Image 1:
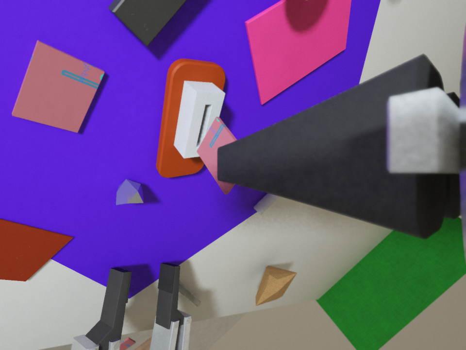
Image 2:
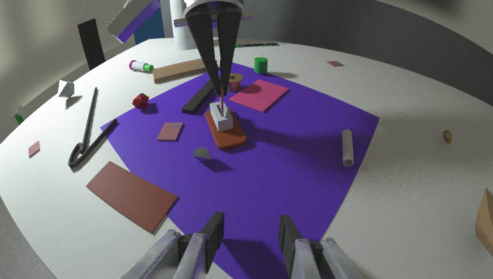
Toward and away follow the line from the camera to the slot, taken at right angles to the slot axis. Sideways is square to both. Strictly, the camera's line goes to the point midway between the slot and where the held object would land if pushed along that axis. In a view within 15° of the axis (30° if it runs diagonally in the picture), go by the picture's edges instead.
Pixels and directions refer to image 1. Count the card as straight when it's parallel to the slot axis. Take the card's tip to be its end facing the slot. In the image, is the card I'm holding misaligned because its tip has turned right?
Yes
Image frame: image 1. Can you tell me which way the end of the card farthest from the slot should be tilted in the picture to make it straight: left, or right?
Right
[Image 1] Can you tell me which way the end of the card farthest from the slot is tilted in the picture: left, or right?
Left
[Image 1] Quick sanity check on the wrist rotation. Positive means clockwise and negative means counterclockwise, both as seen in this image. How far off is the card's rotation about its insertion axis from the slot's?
10°
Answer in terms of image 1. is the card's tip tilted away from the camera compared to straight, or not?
no
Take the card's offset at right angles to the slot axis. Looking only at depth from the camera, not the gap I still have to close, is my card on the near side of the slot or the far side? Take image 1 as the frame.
It's on the far side.
